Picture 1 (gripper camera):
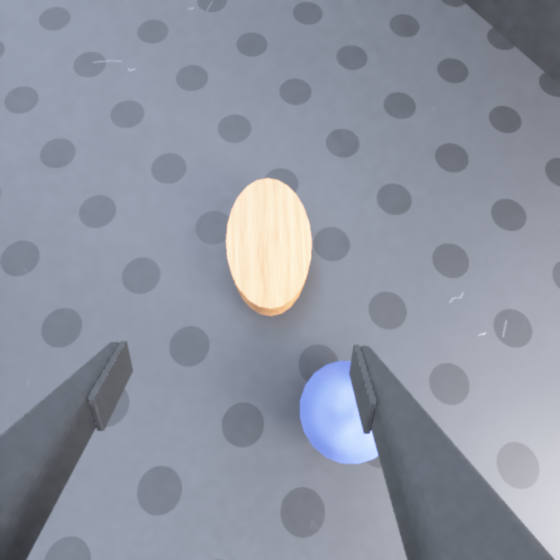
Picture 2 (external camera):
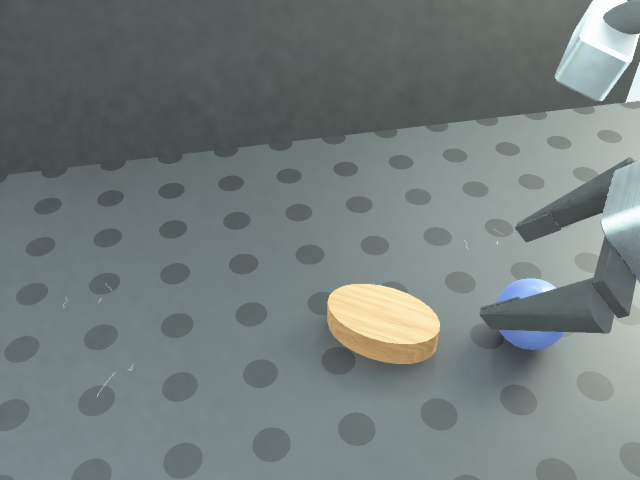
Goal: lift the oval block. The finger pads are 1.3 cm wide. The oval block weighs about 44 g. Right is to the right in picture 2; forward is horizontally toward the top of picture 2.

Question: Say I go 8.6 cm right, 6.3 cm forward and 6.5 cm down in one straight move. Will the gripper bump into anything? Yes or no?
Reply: No
